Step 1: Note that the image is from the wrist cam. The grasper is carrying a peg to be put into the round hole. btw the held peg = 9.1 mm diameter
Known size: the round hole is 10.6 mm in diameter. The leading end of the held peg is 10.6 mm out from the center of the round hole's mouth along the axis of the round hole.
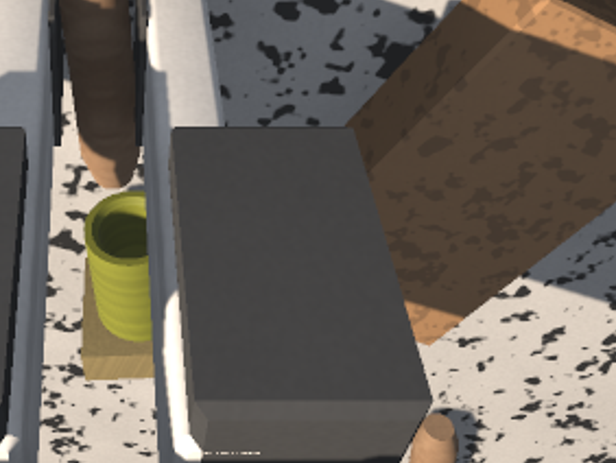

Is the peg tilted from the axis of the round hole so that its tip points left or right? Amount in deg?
1° left
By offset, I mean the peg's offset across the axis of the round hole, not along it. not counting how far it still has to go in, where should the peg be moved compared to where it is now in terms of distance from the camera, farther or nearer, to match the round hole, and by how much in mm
nearer, 1.5 mm
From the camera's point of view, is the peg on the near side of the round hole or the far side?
The far side.
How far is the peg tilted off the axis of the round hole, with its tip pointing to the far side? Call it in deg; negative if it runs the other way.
-1
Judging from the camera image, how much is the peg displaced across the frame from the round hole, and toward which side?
1.5 mm toward the left
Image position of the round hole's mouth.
[130, 226]
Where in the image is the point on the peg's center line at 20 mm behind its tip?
[102, 73]
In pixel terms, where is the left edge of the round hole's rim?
[97, 231]
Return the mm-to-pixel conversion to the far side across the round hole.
4.9
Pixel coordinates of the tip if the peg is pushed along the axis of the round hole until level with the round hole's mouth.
[120, 220]
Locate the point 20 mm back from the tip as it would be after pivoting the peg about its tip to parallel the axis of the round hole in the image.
[99, 76]
